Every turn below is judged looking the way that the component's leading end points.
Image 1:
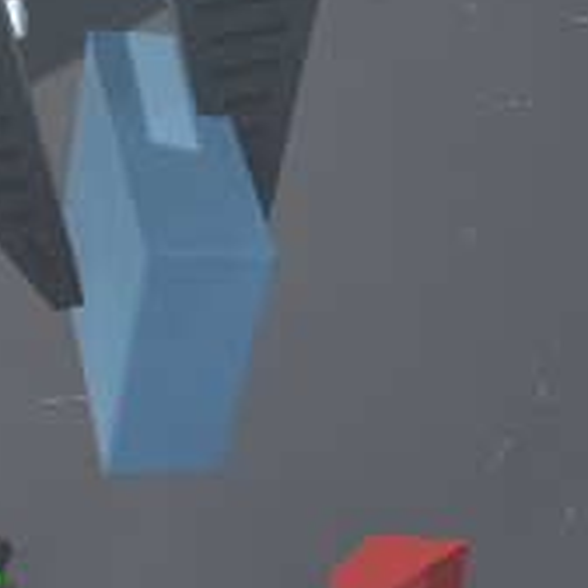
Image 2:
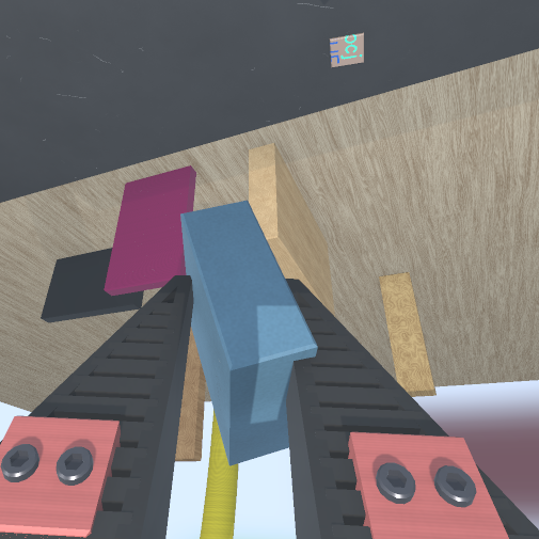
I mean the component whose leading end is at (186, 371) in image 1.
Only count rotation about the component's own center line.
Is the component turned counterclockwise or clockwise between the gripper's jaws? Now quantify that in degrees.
18° counterclockwise

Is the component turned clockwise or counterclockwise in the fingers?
counterclockwise

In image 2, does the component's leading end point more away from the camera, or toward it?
away
